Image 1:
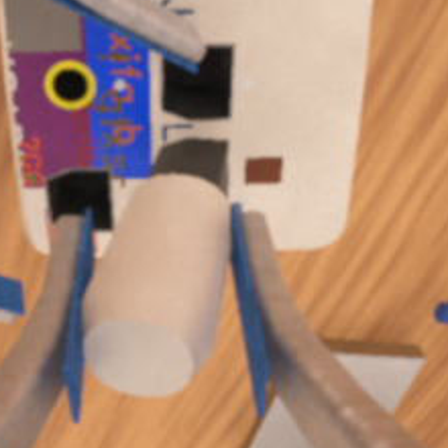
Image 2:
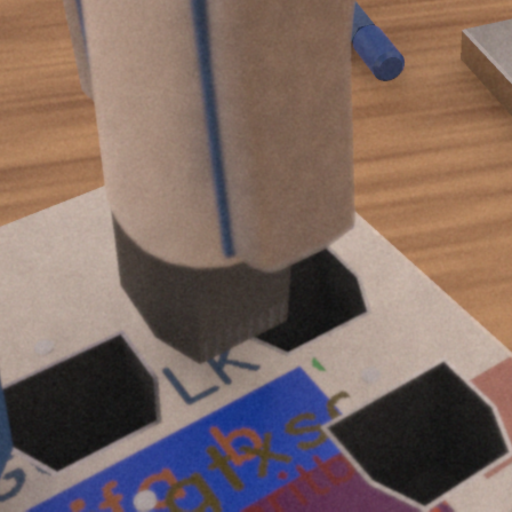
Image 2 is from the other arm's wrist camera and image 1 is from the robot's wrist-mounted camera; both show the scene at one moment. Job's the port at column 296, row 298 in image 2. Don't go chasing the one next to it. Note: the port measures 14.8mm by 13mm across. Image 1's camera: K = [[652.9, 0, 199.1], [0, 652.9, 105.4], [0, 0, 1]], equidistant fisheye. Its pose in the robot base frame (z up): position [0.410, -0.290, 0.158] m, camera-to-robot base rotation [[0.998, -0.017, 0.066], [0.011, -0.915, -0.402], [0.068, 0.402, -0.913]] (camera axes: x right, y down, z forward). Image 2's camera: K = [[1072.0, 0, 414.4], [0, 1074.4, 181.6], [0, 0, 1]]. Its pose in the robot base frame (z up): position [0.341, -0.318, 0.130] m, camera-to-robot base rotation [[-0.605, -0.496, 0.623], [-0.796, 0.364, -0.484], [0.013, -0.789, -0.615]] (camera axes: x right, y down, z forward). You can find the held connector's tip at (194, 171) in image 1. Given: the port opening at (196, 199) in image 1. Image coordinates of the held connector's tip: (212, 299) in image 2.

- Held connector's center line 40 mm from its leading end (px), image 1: (152, 310)
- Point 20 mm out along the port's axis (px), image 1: (203, 258)
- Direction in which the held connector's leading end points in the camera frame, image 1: [0.14, -0.39, 0.91]
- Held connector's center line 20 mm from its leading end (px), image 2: (210, 168)
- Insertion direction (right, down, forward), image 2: [-0.01, 0.79, 0.61]
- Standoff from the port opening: 6 mm
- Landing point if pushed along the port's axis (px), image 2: (218, 342)
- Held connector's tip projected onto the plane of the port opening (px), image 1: (192, 155)
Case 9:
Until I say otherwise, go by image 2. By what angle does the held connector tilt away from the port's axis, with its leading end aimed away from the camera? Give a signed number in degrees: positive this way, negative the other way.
10.8
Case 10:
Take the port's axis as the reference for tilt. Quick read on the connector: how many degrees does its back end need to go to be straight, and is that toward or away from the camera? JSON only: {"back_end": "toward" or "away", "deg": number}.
{"back_end": "away", "deg": 10.8}
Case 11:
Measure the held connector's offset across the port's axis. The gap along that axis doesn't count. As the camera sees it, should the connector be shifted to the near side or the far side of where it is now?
the far side
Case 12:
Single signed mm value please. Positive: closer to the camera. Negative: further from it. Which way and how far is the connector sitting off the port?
5
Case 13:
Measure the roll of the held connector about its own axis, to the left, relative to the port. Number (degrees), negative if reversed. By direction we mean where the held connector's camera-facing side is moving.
-0.3
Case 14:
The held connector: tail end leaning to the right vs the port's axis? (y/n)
Yes
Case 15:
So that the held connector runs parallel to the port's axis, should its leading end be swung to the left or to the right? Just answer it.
Right
